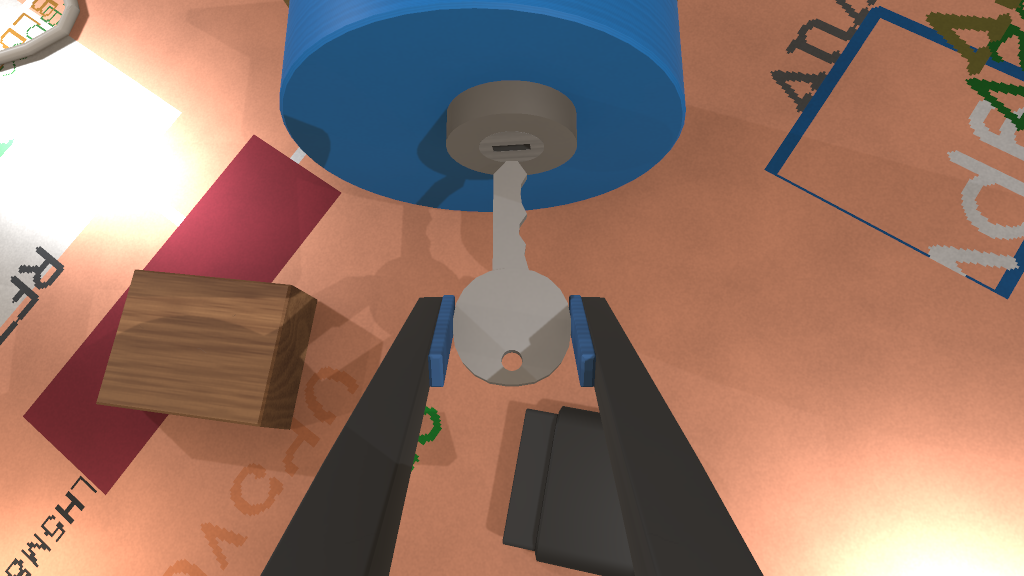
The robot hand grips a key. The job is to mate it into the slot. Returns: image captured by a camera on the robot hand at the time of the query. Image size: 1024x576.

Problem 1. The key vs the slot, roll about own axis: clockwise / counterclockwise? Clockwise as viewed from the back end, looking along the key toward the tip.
clockwise
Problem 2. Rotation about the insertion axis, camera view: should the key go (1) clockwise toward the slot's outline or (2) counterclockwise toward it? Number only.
2
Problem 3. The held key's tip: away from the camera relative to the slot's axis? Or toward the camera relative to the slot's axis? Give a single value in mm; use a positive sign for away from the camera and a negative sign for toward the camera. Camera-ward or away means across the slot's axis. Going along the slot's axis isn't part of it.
0.9
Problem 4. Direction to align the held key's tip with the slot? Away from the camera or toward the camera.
toward
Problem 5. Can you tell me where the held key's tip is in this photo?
(512, 163)
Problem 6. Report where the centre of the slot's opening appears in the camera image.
(511, 147)
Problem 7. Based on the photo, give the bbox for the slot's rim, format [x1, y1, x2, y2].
[491, 143, 530, 151]
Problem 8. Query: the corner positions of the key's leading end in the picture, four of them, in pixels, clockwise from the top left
(506, 160), (517, 160), (517, 165), (506, 165)
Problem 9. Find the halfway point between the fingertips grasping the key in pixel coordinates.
(512, 308)
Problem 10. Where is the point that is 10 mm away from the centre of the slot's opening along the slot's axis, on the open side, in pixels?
(511, 192)
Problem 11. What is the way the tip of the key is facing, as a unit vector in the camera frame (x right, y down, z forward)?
[0.00, -0.96, 0.26]
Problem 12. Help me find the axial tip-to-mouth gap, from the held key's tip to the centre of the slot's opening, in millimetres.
3.2
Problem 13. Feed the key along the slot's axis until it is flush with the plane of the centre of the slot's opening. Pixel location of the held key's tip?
(512, 149)
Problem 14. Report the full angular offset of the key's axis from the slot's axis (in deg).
0
